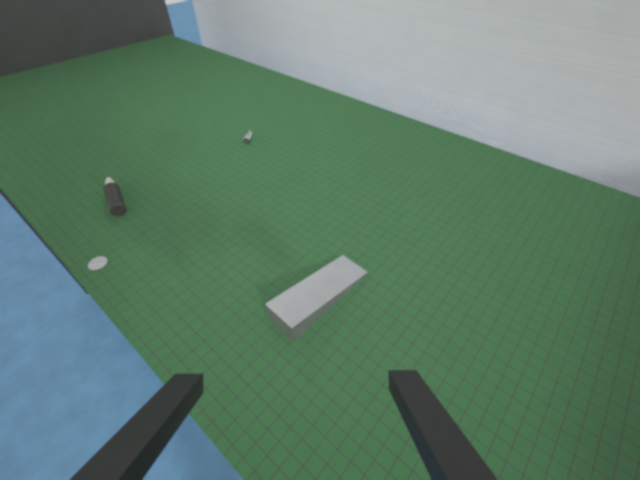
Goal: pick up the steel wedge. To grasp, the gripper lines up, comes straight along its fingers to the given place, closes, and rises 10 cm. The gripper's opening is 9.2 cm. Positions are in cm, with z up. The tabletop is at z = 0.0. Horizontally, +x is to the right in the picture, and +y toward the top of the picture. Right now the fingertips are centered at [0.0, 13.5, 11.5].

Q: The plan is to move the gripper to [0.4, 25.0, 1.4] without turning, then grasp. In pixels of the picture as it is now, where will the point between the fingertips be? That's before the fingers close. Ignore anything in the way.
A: [311, 300]

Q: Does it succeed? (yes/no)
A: no
